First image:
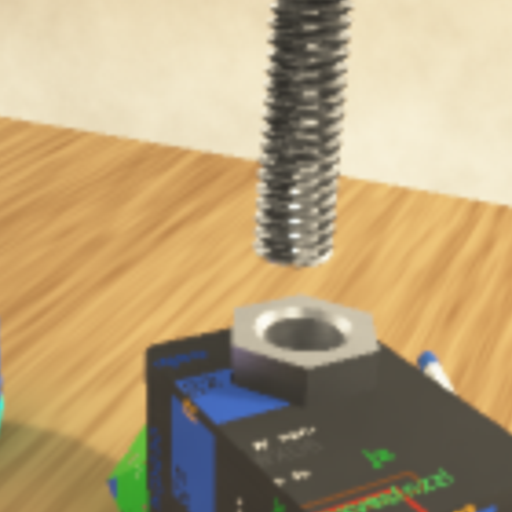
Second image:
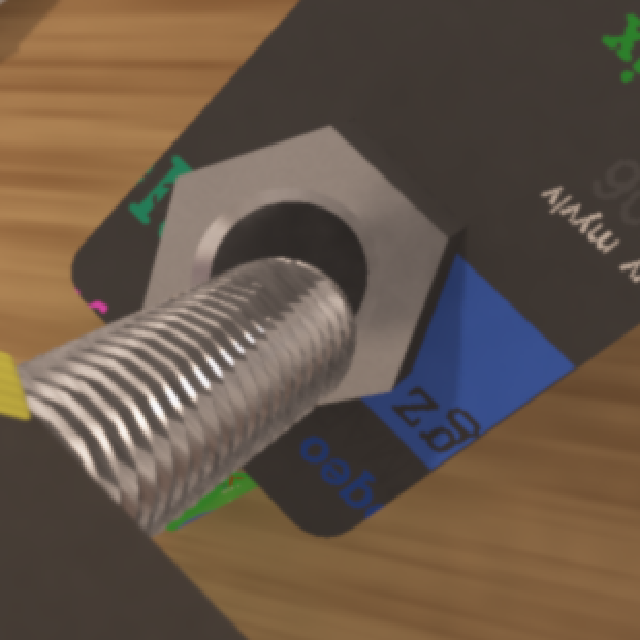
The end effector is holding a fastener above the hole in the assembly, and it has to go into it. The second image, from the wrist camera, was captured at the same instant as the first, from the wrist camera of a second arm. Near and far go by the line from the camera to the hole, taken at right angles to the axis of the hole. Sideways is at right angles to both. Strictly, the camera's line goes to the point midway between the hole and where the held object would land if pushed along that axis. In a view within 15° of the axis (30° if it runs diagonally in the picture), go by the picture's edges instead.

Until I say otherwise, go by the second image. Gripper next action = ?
Move the fastener 6 mm toward the top of the picture and 4 mm to the far side. Then slide it straight in.
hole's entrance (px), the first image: (304, 328)
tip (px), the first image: (292, 253)
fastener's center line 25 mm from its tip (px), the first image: (299, 154)
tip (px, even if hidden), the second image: (274, 336)
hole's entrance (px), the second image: (281, 281)
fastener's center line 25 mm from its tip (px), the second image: (199, 381)
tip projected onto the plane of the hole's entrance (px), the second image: (328, 302)
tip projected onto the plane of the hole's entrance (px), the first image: (287, 337)

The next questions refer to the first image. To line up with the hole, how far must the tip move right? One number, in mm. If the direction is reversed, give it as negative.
4

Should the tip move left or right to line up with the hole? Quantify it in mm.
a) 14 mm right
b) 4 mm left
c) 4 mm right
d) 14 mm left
c
